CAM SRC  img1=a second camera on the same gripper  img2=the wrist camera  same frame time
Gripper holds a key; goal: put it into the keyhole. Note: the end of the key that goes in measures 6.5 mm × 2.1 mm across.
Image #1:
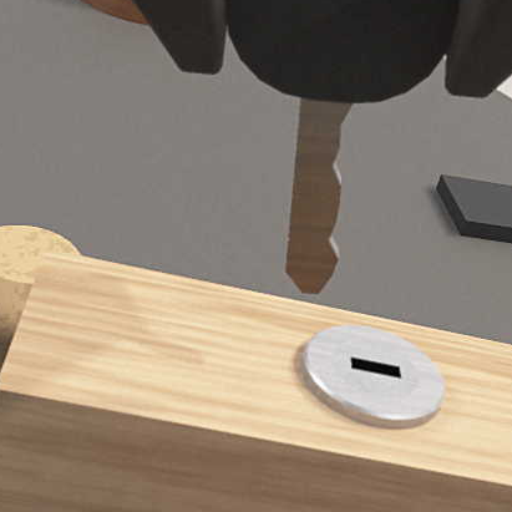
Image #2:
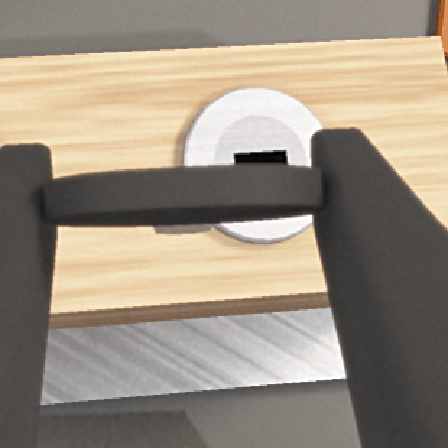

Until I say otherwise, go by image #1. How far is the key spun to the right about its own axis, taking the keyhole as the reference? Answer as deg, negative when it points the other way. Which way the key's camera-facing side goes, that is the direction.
-2
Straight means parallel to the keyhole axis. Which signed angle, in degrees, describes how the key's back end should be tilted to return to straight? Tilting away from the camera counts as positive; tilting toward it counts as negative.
+6°
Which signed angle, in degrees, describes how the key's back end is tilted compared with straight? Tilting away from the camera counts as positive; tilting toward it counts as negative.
-6°
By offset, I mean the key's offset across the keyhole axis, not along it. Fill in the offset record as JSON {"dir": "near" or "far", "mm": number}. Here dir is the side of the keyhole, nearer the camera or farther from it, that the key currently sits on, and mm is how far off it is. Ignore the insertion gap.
{"dir": "near", "mm": 12.3}
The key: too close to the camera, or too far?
Too close
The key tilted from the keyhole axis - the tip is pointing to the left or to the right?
right
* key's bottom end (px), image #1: (310, 288)
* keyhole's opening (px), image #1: (375, 367)
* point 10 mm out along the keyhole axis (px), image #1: (397, 310)
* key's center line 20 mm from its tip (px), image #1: (326, 144)
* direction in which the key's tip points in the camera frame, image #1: [-0.07, 0.81, 0.58]
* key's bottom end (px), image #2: (184, 225)
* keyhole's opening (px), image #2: (261, 162)
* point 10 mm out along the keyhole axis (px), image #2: (278, 147)
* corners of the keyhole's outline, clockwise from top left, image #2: (233, 153), (286, 149), (289, 170), (235, 174)
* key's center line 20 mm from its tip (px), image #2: (183, 213)
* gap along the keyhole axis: 16.3 mm
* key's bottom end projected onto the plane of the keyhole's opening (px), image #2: (163, 242)
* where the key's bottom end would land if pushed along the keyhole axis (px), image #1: (278, 390)
